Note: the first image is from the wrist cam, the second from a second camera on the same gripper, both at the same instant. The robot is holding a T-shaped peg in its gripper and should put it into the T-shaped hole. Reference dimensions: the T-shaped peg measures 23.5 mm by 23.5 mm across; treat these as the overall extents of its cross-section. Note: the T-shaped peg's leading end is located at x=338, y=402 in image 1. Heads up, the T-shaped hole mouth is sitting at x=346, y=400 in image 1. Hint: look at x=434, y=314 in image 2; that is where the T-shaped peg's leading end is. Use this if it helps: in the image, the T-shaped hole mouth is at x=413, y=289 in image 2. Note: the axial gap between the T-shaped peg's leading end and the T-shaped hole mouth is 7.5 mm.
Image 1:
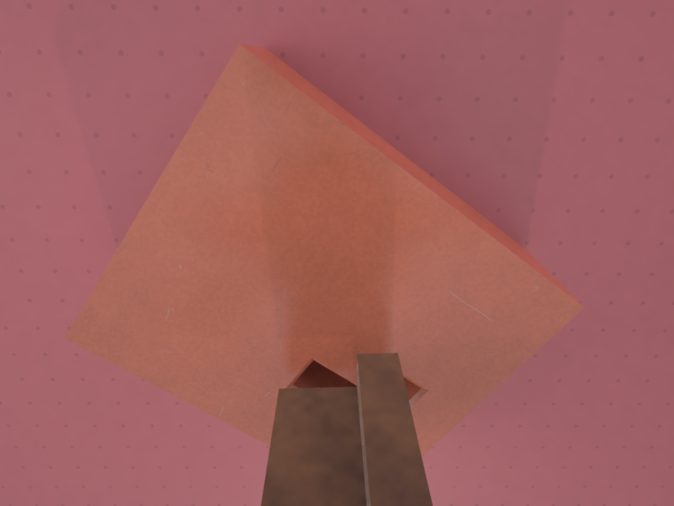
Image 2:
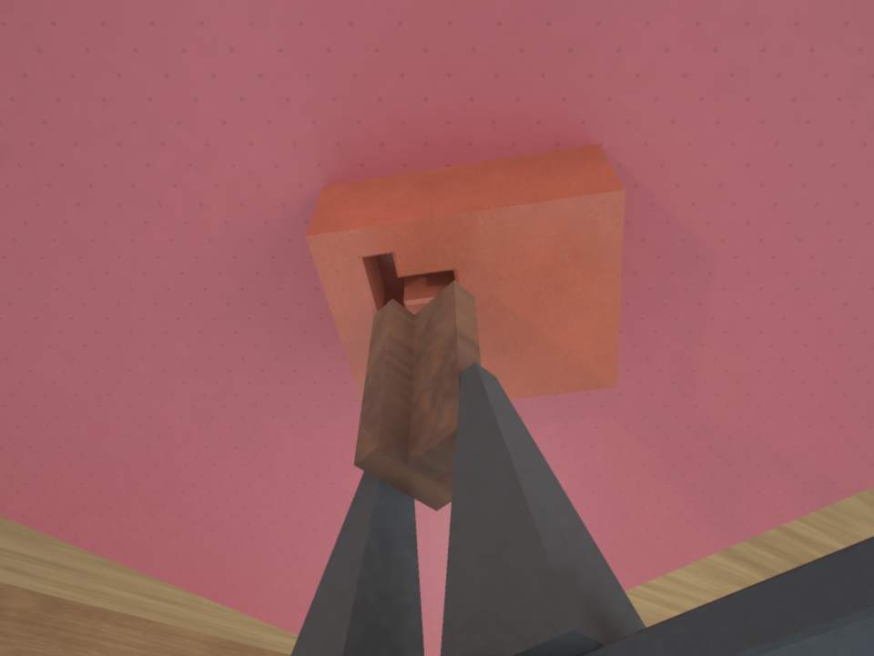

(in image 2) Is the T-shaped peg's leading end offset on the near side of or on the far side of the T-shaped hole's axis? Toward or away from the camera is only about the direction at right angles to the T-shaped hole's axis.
far side
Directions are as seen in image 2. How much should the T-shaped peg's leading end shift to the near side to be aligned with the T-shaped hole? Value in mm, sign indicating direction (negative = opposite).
2.7
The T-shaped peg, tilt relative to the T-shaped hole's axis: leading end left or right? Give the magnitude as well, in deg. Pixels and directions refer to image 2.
0 deg
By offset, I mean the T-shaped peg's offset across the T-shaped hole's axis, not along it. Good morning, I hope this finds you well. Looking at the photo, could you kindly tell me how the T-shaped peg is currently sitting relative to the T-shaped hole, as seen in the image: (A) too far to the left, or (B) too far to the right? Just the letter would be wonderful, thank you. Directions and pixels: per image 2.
B
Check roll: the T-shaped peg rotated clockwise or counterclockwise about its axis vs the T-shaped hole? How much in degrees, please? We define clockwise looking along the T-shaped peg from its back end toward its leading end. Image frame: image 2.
counterclockwise, 38 deg
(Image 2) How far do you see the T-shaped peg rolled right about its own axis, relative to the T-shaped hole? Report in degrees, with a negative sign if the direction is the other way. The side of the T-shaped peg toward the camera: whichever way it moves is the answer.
-38
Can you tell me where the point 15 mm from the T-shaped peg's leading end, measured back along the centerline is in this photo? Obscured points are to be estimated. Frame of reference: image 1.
x=339, y=462
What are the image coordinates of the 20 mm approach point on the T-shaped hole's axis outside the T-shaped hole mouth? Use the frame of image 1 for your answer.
x=350, y=476
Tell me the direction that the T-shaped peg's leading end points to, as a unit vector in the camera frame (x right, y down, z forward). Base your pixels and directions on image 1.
[-0.01, -0.39, 0.92]
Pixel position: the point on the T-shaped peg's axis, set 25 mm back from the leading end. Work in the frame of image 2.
x=434, y=377
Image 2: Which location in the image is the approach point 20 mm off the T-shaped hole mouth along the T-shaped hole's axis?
x=411, y=334
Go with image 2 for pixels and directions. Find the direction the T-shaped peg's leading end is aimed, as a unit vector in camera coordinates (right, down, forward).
[0.00, -0.62, 0.78]
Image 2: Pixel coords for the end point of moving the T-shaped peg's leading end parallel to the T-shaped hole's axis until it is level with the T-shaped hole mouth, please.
x=434, y=298
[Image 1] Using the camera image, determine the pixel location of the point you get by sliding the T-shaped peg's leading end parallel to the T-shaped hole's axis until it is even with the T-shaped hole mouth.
x=337, y=378
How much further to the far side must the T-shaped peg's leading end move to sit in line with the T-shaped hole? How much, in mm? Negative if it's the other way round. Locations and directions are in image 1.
6.3
